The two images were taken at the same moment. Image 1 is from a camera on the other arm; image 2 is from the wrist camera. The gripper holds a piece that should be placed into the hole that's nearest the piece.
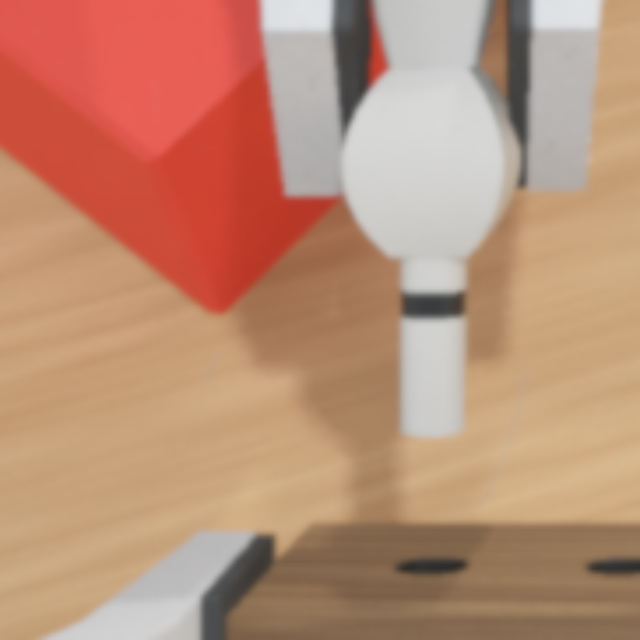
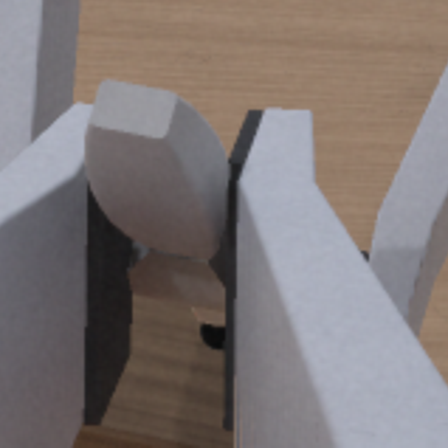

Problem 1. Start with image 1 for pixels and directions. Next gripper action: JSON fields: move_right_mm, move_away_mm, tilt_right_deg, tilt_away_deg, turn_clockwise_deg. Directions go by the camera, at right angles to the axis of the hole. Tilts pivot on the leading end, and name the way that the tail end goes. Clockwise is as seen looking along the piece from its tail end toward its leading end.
{"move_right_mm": 0.0, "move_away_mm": 0.0, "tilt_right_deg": 0, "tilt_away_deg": 0, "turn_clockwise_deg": 0}
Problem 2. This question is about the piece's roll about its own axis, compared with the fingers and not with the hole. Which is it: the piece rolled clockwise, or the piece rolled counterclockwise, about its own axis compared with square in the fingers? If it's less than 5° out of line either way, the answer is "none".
Clockwise
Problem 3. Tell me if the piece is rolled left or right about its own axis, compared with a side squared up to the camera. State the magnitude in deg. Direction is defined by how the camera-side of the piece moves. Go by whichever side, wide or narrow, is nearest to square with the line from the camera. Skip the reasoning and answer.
11° left
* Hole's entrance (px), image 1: (431, 566)
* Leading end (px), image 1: (432, 431)
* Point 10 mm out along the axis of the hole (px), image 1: (432, 431)
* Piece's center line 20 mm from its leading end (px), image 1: (434, 162)
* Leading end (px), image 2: (215, 308)
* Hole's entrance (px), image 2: (224, 330)
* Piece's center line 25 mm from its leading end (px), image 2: (187, 241)
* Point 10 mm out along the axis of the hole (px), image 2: (215, 308)
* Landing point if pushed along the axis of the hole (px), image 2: (224, 330)
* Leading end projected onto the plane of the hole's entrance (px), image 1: (432, 566)
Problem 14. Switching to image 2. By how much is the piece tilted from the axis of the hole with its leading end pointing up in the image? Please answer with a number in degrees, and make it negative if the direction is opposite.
0
